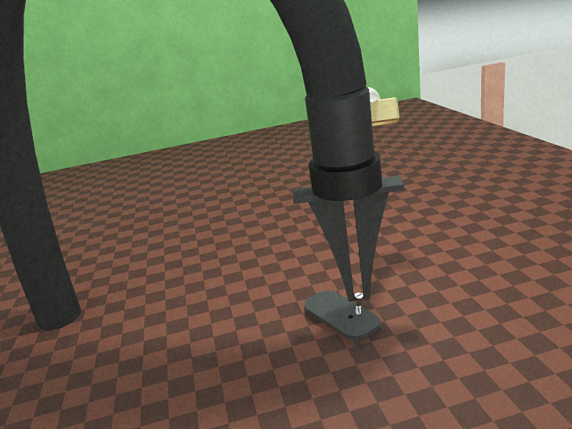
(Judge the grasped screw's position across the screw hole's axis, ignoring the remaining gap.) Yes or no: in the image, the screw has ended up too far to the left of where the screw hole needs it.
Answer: No
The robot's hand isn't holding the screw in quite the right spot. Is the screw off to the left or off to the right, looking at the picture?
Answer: It's off to the right.
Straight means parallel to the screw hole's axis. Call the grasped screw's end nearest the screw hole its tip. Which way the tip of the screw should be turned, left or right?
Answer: It should be turned to the right.
